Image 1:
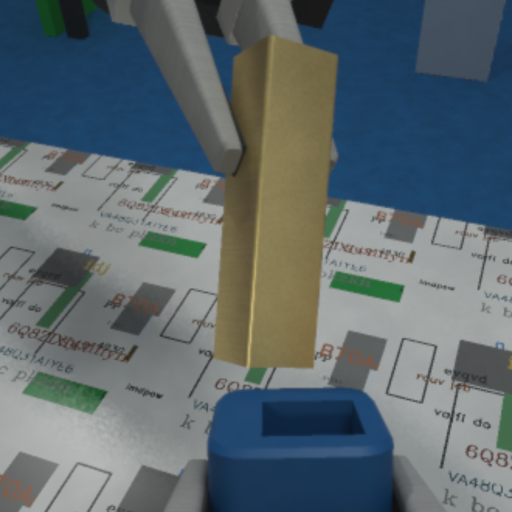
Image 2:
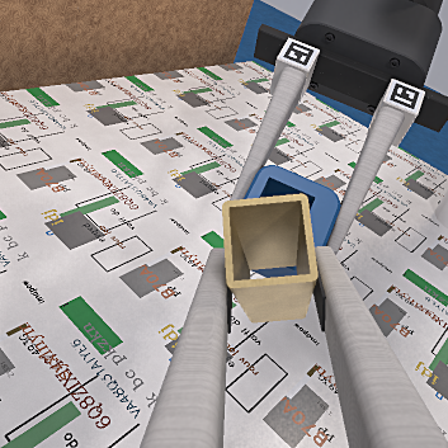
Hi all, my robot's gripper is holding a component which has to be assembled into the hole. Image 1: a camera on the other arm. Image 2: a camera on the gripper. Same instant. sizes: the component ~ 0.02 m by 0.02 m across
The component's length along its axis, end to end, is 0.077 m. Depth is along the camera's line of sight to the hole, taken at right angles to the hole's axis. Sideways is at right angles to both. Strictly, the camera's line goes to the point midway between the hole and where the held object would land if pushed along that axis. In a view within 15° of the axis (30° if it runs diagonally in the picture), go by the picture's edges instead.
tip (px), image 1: (262,362)
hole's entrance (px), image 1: (310,416)
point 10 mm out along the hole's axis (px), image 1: (310,371)
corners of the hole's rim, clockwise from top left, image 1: (262,401), (352,400), (366,434), (261,436)
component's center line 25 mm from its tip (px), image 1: (269,266)
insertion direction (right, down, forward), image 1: [0.02, 0.97, 0.24]
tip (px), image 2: (275,291)
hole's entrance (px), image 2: (282,207)
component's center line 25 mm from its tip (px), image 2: (273,279)
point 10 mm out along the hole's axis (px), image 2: (286,196)
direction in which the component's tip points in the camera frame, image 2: [0.08, 0.41, 0.91]
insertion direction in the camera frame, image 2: [-0.08, 0.51, 0.85]
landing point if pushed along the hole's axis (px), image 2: (274,293)
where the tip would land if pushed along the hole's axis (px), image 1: (262,372)
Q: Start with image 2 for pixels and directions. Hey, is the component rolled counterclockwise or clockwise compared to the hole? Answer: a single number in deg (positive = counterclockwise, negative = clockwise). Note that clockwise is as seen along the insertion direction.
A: 29
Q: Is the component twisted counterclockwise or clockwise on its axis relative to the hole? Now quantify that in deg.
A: 29° counterclockwise
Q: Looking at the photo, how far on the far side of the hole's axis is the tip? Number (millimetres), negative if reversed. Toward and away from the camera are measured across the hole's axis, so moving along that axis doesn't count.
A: -33.0
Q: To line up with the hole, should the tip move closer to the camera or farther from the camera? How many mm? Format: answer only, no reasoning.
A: 33.0 mm farther
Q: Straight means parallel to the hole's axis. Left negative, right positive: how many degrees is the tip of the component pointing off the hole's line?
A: 6°
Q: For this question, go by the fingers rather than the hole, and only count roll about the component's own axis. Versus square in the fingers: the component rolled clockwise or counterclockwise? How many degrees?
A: 4° counterclockwise
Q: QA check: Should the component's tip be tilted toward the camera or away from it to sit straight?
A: The tip should be tilted 10° toward the camera.
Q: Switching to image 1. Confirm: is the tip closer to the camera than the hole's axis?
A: no
